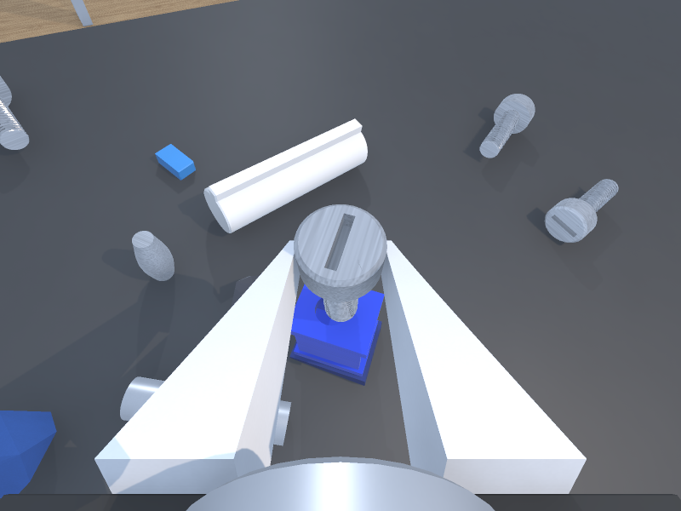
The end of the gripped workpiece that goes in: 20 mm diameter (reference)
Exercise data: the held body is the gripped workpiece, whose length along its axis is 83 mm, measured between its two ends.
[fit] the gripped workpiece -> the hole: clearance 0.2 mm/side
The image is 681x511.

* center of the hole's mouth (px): (331, 309)
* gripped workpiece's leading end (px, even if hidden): (341, 306)
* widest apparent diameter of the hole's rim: 33 px
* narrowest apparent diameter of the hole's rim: 31 px
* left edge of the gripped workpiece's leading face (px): (326, 307)
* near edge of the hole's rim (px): (331, 325)
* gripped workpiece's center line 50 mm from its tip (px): (340, 274)
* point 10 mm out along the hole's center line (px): (331, 303)
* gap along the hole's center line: 4.4 mm
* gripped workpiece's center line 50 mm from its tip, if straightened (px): (341, 265)

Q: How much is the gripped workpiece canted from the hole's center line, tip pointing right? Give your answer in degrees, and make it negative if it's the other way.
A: 0

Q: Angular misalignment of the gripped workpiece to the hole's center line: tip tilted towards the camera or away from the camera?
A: away
